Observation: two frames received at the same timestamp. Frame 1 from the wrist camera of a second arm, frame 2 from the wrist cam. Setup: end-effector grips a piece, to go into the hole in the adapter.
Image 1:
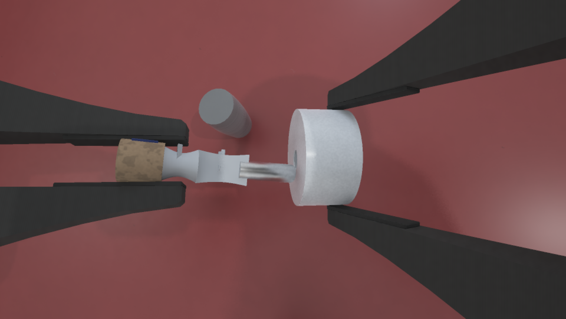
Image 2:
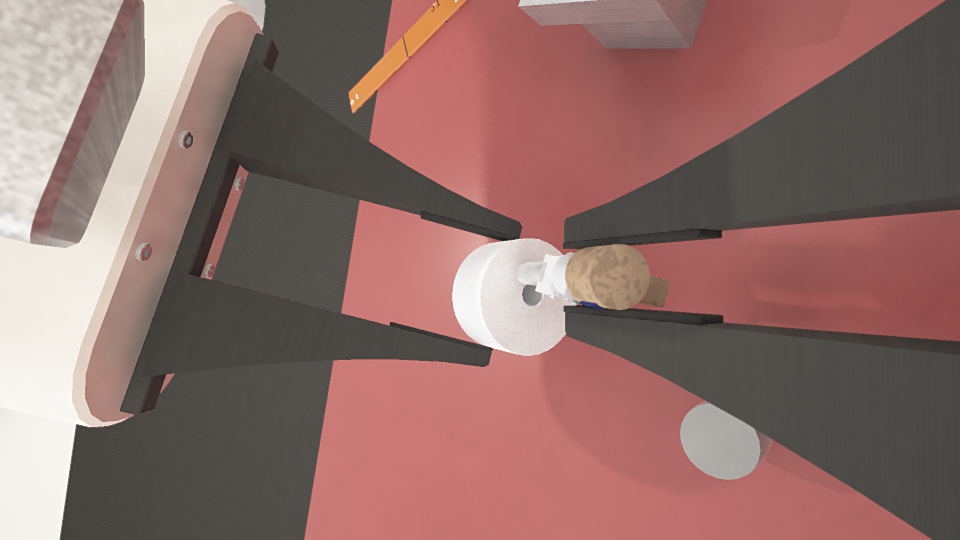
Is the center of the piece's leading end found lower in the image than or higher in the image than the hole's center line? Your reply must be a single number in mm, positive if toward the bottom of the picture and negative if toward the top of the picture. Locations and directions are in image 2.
-6.6
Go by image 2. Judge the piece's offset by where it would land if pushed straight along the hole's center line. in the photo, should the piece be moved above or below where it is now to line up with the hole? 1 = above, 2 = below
2
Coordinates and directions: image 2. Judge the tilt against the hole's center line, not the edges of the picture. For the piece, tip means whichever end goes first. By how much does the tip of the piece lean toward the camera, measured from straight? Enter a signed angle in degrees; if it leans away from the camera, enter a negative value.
-15°
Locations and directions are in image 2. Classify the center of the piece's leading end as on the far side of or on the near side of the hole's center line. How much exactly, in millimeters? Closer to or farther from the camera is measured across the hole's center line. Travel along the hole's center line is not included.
4.2 mm to the near side
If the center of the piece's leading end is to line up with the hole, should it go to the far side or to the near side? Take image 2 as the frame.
Far side
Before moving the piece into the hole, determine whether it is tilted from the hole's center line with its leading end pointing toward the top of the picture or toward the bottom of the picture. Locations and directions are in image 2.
Up
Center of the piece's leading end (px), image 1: (292, 173)
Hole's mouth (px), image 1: (295, 159)
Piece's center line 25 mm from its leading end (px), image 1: (225, 168)
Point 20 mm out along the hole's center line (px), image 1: (244, 159)
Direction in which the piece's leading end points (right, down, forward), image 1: [0.92, 0.09, 0.37]
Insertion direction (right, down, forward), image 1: [0.99, 0.00, 0.13]
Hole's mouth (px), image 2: (532, 294)
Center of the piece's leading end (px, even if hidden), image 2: (526, 273)
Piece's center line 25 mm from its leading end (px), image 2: (557, 274)
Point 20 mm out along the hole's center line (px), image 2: (573, 296)
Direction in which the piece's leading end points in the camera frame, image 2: [-0.22, 0.00, 0.98]
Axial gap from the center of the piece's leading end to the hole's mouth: 2.1 mm
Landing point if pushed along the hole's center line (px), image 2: (522, 273)
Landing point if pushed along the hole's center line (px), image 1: (298, 173)
